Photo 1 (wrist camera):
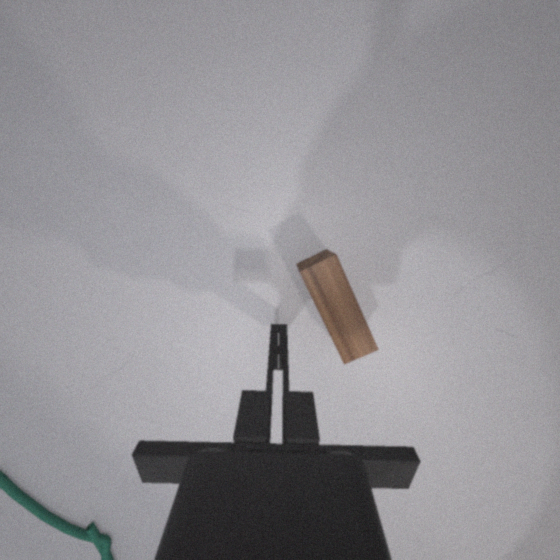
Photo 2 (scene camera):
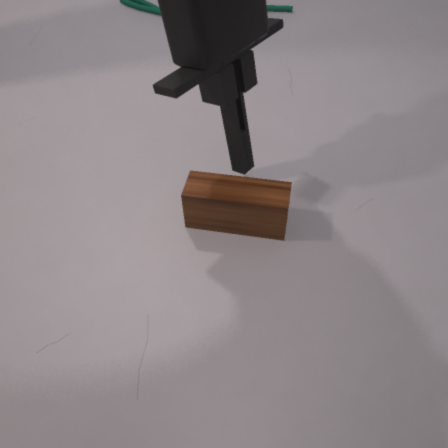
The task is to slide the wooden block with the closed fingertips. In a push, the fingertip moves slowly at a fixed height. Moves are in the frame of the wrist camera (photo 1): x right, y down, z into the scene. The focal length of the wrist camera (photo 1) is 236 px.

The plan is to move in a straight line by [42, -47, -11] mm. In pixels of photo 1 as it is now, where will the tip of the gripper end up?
[340, 265]

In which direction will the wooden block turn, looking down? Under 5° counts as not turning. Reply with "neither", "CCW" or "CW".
CW

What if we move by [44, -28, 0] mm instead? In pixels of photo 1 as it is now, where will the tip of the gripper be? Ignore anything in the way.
[338, 291]

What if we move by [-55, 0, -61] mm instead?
[162, 358]

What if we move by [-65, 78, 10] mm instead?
[194, 428]
